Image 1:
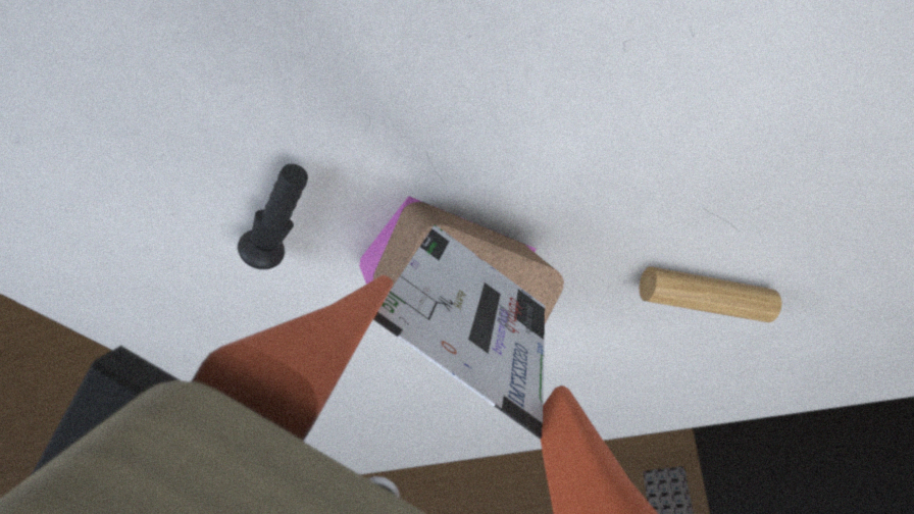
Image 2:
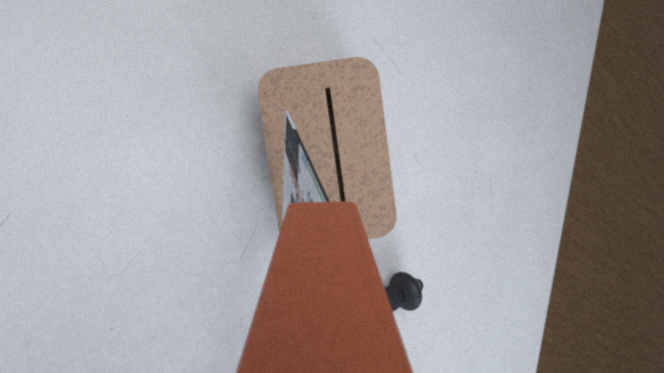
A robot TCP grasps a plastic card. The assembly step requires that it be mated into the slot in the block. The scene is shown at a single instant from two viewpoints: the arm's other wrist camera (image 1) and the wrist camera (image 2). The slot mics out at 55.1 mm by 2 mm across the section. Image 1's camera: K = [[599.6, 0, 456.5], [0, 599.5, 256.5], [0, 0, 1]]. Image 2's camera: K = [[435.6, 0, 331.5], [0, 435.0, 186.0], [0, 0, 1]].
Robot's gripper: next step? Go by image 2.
Swing the plastic card's rear end 12.9° left and 20.3° up in the image, pivoting on its tip. Turn it 9.7° counterclockwise, as seen from its rear end. Move the plastic card 19.2 mm right and 8.2 mm up in the image. Then push it straight in.
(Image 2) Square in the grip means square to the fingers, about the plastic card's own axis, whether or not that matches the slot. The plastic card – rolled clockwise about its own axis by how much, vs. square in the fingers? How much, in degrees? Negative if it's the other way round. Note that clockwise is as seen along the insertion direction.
+4.0
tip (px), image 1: (489, 265)
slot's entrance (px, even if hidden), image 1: (470, 303)
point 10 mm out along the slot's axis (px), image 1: (478, 312)
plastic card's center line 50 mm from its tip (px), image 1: (474, 319)
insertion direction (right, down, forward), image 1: [-0.27, -0.32, 0.91]
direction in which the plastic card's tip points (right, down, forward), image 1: [0.15, -0.32, 0.93]
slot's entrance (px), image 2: (337, 159)
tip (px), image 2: (284, 183)
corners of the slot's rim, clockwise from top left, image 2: (325, 89), (330, 88), (349, 227), (344, 228)
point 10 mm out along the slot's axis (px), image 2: (337, 160)
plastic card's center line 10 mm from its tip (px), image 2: (288, 196)
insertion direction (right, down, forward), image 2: [0.00, -0.10, 0.99]
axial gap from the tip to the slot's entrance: 12.0 mm
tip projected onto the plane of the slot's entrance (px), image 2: (287, 180)
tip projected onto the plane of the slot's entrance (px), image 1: (480, 256)
